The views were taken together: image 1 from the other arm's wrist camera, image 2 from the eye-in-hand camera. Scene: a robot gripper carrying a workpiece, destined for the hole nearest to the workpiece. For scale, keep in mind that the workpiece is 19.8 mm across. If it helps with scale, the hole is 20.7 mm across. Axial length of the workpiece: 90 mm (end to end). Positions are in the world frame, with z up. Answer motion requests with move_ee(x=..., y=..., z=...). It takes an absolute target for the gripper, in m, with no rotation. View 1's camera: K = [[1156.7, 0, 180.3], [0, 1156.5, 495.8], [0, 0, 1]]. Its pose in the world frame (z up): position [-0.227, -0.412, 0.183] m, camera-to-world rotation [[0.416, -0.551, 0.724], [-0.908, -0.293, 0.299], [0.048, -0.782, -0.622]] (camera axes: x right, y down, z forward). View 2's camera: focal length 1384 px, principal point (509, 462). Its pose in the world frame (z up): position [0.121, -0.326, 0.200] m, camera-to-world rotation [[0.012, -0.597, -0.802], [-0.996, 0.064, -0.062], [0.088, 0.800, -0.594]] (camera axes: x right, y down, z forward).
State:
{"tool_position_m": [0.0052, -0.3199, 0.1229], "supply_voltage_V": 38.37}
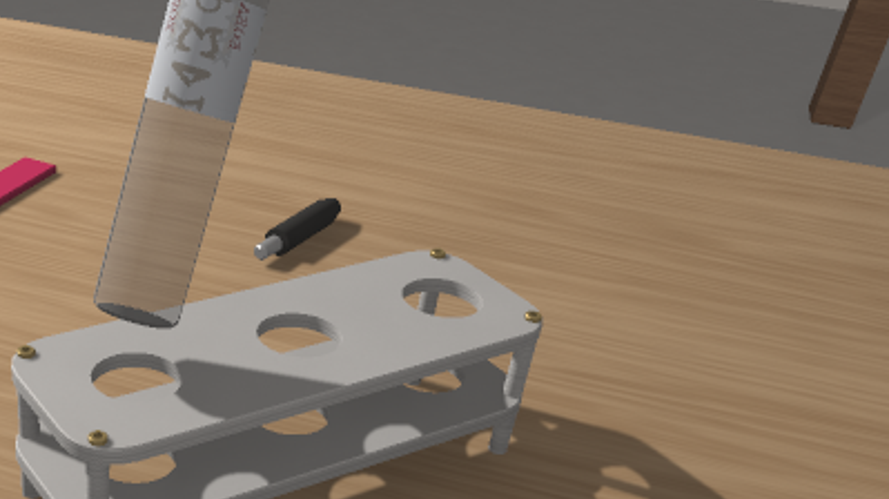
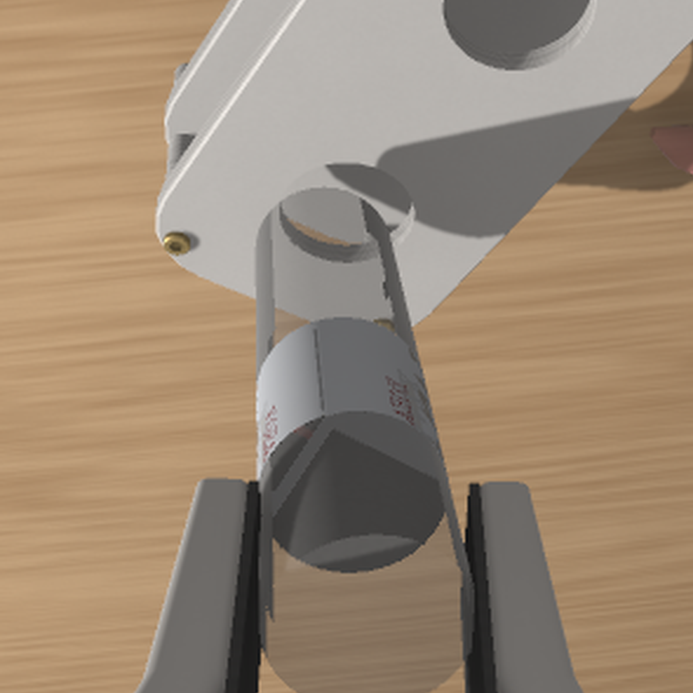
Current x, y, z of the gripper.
[0.0052, -0.3199, 0.1229]
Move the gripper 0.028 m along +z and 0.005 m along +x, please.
move_ee(x=0.0102, y=-0.3199, z=0.1509)
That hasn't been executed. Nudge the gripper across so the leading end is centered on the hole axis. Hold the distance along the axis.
move_ee(x=0.0003, y=-0.3231, z=0.1229)
